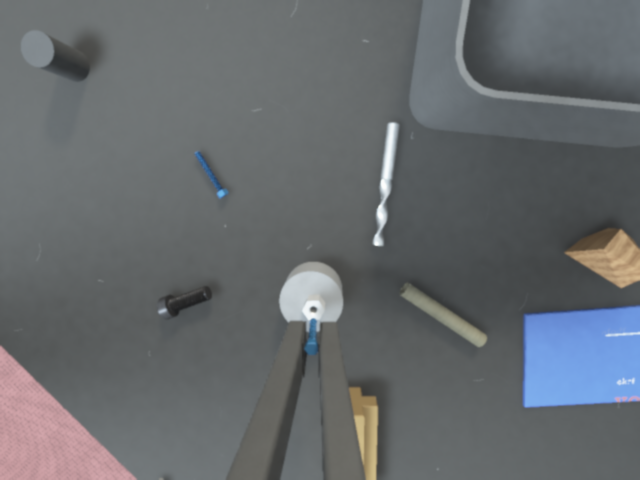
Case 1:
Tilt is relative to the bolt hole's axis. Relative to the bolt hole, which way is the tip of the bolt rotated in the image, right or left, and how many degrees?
Left, 2 degrees
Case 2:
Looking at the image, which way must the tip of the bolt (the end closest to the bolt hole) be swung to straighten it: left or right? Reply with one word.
right
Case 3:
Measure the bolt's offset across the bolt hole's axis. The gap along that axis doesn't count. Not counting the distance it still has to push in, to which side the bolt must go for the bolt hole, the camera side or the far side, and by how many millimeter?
To the camera side, 3.5 mm.
